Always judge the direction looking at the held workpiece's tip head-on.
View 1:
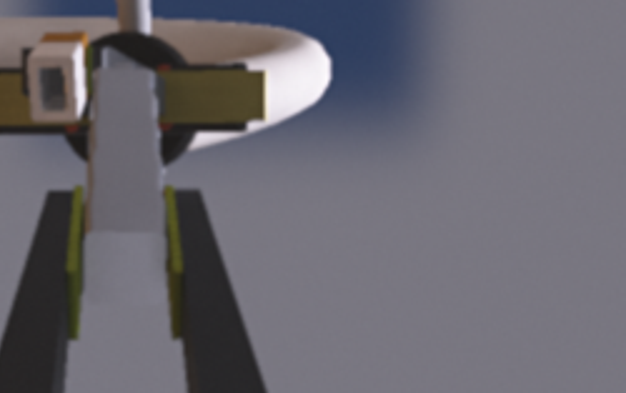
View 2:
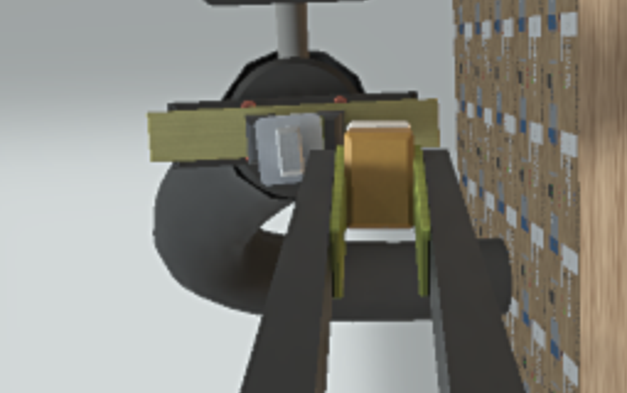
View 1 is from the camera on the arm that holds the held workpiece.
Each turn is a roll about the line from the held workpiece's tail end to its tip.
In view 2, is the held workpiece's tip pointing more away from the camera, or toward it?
toward
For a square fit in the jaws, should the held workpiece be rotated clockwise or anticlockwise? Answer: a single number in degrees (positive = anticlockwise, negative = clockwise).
-2
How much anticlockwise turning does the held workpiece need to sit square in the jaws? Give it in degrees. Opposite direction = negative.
-2
